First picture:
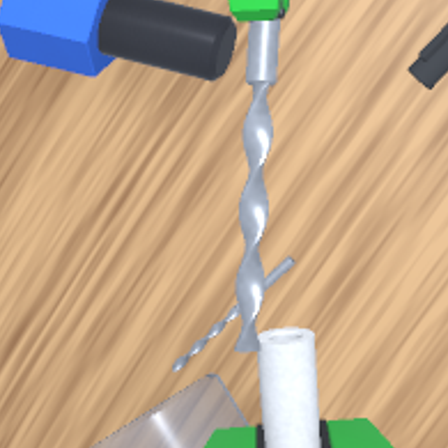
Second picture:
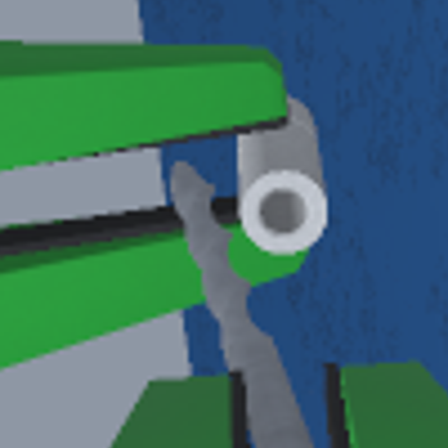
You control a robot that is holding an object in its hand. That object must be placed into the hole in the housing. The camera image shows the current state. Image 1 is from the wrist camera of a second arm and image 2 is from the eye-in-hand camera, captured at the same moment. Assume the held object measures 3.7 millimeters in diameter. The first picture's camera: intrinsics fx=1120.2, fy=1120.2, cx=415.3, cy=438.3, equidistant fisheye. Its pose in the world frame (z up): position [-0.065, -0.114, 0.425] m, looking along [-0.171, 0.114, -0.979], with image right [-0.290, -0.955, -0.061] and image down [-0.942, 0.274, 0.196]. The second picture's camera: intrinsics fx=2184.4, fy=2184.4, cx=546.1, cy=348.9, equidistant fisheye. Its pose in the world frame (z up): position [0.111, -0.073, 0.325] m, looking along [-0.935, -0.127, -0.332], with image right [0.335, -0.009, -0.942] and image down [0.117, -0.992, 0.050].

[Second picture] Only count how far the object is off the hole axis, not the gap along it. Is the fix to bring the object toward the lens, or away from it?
Away from the lens, 3.8 mm.
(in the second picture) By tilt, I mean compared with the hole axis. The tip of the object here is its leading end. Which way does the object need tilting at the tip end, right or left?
Right
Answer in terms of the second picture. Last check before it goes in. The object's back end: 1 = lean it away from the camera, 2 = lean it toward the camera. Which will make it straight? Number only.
2
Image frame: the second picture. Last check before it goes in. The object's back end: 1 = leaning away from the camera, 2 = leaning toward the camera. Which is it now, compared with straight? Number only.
1
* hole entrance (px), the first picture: x=285, y=335
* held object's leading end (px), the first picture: x=247, y=350
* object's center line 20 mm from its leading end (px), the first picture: x=254, y=186
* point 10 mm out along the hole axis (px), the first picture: x=280, y=260
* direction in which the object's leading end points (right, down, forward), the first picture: [-0.06, 0.97, 0.24]
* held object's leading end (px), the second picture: x=188, y=177
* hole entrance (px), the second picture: x=284, y=212
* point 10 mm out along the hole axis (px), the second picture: x=288, y=253
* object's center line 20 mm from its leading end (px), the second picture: x=224, y=279
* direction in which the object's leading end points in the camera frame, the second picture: [-0.28, -0.46, 0.84]
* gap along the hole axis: 0.7 mm
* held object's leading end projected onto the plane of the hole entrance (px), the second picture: x=188, y=174
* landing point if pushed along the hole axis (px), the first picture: x=248, y=355
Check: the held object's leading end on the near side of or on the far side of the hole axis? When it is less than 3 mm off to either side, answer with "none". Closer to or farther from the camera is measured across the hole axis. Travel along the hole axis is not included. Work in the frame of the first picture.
near side
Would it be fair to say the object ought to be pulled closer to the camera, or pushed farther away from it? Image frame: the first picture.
pushed
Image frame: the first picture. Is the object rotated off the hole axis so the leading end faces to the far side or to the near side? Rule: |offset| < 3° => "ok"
near side
